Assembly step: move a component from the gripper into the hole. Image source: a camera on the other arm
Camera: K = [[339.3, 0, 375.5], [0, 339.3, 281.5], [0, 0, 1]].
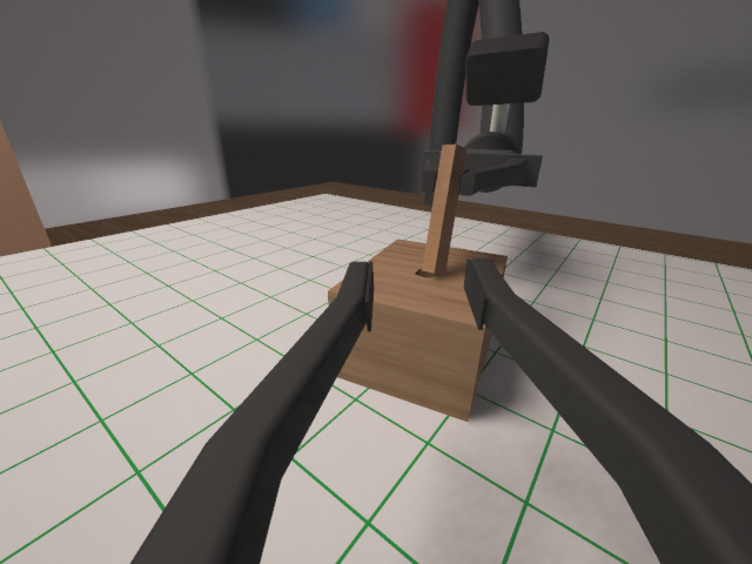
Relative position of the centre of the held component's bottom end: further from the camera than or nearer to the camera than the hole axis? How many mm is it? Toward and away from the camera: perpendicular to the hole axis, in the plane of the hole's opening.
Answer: 4.7 mm nearer
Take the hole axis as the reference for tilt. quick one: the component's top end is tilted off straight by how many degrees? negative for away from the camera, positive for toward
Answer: -18°
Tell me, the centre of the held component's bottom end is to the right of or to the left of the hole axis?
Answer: Right
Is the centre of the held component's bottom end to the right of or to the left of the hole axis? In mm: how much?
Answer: 4.3 mm right
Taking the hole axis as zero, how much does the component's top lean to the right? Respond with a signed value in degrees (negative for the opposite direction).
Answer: 4
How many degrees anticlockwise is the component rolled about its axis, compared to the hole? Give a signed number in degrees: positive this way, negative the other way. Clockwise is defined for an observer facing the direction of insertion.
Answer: 0
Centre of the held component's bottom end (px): (433,272)
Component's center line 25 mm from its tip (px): (440,230)
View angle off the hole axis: 67°
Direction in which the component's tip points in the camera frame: [-0.14, 0.98, 0.14]
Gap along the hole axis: 3.2 mm
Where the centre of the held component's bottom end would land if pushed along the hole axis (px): (432,276)
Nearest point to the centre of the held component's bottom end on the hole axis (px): (426,268)
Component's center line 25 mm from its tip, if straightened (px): (437,231)
